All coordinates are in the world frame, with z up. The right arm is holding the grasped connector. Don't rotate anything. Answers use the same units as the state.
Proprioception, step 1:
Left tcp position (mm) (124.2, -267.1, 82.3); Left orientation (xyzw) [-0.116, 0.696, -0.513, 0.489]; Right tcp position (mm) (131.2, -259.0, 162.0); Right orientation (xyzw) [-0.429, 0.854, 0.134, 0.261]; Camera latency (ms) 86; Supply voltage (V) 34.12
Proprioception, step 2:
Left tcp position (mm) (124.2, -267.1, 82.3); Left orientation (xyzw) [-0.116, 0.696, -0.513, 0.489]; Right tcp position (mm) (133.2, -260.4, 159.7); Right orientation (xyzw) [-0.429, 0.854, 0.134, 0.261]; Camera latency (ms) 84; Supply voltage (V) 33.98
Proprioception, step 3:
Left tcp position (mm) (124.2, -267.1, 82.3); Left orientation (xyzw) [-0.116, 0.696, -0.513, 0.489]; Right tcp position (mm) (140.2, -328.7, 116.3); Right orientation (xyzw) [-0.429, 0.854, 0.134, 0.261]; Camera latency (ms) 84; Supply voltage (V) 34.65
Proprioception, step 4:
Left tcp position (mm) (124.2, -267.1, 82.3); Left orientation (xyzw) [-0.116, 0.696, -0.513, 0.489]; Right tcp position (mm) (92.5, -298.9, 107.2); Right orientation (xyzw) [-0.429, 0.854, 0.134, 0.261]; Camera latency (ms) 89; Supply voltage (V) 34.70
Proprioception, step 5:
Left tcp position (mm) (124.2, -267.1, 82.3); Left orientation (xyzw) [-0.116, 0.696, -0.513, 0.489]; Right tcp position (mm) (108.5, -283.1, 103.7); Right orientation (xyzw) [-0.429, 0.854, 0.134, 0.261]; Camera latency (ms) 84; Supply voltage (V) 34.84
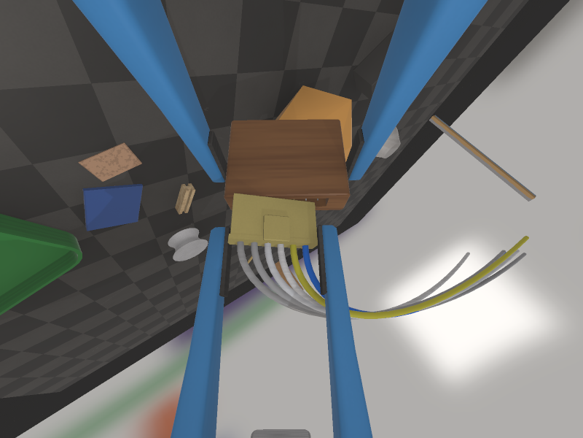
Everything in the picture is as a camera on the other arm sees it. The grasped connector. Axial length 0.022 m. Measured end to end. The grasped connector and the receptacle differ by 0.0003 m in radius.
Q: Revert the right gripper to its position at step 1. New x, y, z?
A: (131.2, -259.0, 162.0)

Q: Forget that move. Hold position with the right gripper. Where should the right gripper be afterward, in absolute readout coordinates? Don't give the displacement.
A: (108.5, -283.1, 103.7)
